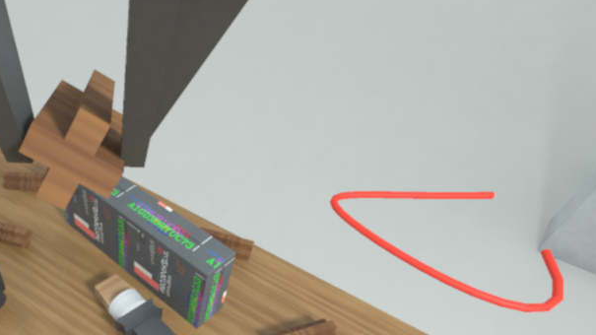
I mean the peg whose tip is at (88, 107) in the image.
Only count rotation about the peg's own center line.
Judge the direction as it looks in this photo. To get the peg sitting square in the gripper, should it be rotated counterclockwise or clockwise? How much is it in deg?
27° counterclockwise

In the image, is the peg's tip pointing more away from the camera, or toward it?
away

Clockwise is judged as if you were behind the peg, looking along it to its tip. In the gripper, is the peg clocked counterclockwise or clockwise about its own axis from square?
clockwise

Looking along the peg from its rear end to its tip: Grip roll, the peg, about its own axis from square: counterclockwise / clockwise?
clockwise
